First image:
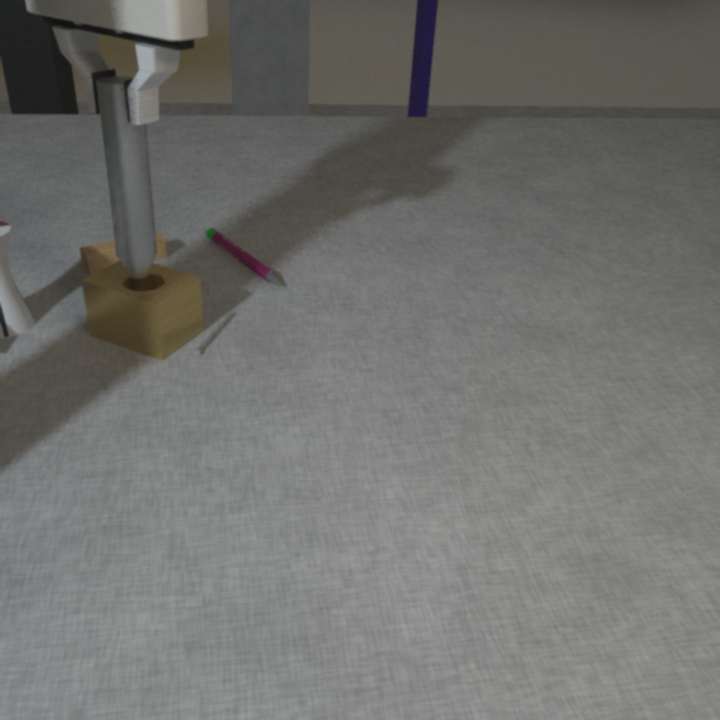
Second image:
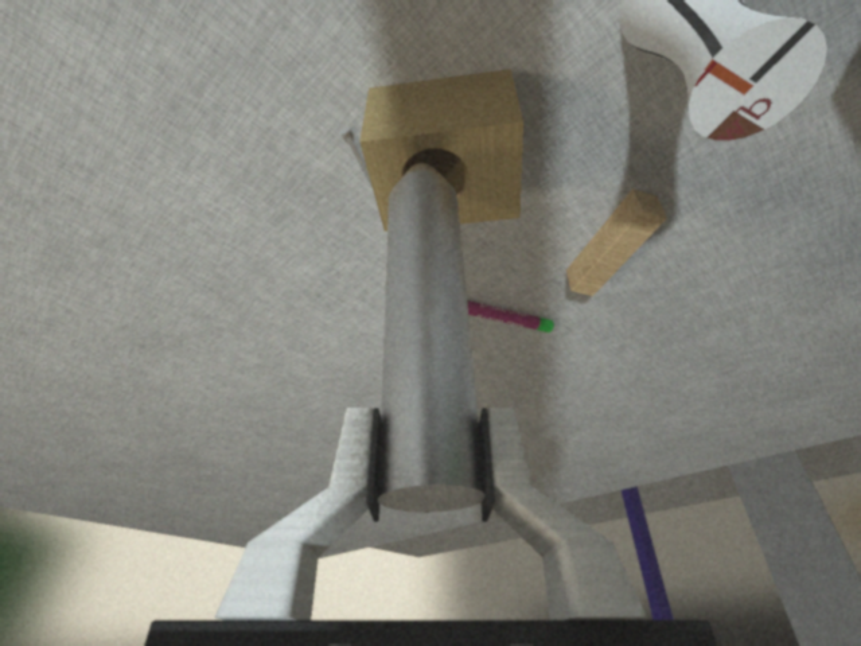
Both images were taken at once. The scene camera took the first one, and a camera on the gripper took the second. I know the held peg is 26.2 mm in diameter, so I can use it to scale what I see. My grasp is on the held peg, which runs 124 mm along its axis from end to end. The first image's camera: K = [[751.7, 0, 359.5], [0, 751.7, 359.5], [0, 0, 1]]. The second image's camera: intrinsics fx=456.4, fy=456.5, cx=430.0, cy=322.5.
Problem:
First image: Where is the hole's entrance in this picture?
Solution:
(144, 281)
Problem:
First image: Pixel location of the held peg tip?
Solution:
(139, 274)
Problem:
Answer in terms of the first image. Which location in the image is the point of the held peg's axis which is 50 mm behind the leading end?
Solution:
(131, 202)
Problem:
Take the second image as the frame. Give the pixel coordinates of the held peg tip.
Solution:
(422, 176)
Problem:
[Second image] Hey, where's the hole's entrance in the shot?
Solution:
(434, 178)
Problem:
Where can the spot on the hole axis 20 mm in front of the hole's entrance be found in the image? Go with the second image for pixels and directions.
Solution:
(434, 208)
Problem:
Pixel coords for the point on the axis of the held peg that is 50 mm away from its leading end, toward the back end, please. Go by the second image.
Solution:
(425, 270)
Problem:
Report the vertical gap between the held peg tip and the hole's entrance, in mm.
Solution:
9.8 mm
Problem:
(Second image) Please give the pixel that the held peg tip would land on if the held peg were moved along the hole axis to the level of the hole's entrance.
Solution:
(422, 162)
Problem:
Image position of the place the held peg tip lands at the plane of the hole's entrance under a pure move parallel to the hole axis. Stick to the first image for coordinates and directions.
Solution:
(140, 287)
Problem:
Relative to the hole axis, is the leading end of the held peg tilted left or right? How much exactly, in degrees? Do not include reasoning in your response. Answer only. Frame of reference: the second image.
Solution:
Left, 2 degrees
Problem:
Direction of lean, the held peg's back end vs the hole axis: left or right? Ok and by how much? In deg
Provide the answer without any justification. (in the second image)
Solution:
Right, 2 degrees
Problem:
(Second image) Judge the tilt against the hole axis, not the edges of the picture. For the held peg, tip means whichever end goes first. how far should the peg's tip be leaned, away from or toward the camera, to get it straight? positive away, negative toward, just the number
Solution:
+2°
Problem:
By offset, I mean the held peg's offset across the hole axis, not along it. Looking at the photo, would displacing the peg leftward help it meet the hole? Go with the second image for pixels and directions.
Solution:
No
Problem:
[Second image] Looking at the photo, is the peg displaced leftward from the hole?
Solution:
Yes
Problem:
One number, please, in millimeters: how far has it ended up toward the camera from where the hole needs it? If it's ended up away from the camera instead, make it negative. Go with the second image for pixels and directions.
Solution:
+7.7 mm
